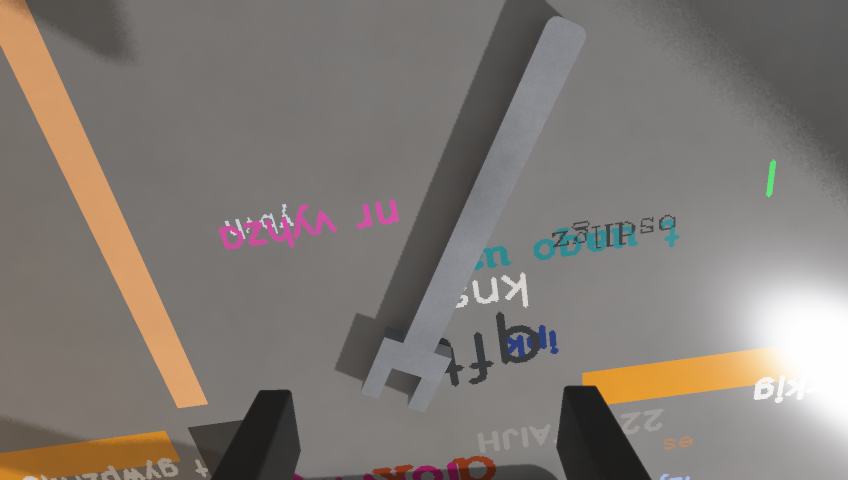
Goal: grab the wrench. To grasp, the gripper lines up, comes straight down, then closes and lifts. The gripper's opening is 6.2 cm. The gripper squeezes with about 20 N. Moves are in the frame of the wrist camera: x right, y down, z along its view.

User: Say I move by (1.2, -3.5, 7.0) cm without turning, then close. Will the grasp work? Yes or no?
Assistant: Yes
